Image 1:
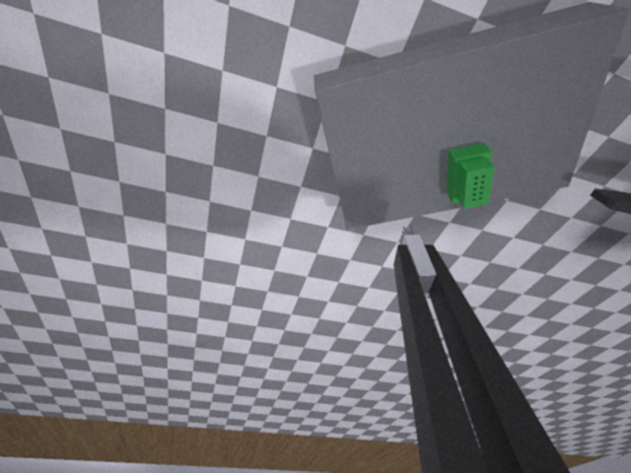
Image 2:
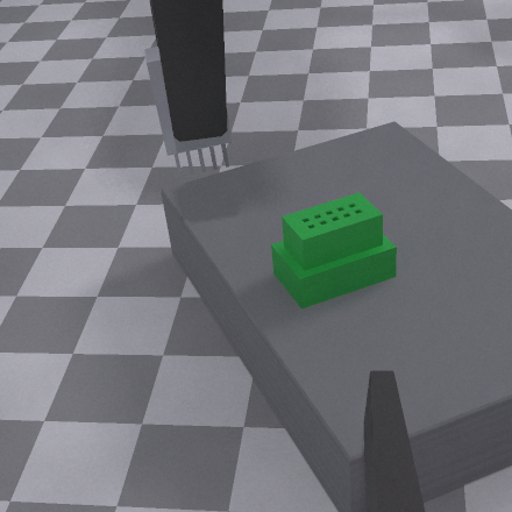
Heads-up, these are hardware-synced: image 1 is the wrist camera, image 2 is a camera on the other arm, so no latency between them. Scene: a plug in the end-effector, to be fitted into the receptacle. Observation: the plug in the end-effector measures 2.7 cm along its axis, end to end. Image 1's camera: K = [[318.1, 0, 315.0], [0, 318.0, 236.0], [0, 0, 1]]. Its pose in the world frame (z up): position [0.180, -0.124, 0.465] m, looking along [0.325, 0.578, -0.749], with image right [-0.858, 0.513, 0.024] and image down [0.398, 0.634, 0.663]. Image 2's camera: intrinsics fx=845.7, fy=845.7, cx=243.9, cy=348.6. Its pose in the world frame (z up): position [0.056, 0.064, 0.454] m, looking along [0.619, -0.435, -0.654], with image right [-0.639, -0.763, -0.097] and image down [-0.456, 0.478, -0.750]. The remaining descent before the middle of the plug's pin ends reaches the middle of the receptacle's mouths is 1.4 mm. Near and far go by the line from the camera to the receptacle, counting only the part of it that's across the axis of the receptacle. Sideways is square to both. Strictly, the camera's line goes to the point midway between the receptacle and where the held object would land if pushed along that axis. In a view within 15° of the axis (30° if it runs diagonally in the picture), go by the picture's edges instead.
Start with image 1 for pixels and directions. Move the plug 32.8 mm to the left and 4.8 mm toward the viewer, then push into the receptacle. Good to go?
Not yet. That move goes the wrong way. Tilt the plug's tail end 3° toward the viewer, pivoting on its tip. Twist it 13° anticlockwise, as seen from its tail end. Move the plug 32.8 mm to the right and 4.8 mm toward the viewer. Then slide it straight in.
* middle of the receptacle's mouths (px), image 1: [478, 188]
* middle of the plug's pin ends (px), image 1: [404, 236]
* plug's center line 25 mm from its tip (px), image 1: [421, 283]
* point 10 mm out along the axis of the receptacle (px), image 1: [489, 204]
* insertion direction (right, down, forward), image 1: [-0.02, -0.66, 0.75]
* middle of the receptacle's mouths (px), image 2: [331, 215]
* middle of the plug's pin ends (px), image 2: [203, 167]
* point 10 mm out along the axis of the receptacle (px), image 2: [330, 169]
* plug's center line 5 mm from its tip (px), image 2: [199, 147]
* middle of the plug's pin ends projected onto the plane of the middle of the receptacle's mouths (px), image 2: [204, 173]
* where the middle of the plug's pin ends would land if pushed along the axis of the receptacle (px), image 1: [403, 233]
